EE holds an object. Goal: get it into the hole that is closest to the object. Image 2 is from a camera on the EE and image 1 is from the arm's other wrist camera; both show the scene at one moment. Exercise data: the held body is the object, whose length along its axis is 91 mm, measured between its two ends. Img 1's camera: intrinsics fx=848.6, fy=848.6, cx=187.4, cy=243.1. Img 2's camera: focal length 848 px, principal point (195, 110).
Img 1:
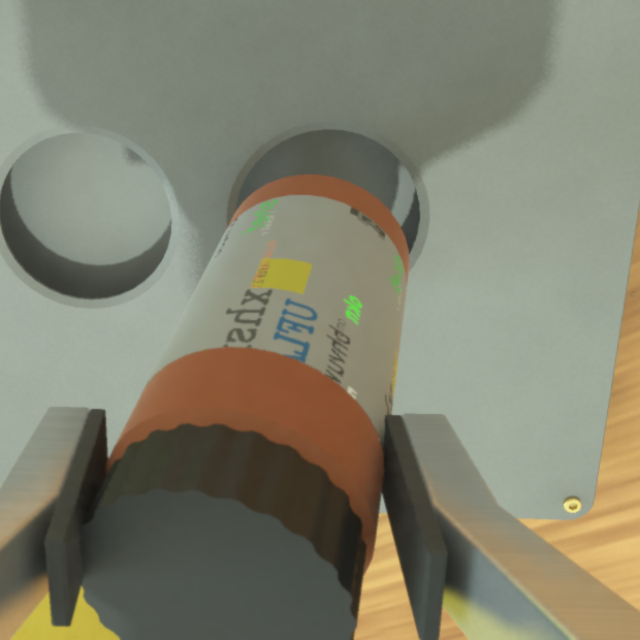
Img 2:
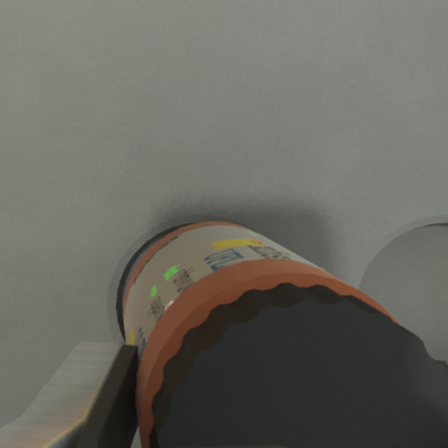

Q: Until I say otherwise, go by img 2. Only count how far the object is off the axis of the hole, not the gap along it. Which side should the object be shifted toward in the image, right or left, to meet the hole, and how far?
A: Left, 2.0 mm
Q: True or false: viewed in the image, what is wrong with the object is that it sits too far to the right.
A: True
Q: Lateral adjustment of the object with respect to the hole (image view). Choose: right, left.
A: Left
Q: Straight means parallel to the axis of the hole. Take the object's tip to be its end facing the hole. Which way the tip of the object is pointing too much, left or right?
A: It points too much to the left.
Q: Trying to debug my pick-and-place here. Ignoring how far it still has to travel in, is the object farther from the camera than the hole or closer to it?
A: Closer
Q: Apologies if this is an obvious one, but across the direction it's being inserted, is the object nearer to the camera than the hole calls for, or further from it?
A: nearer
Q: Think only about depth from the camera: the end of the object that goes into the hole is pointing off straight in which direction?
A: Away from the camera
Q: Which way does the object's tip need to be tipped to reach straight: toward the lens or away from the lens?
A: Toward the lens, by 10°.
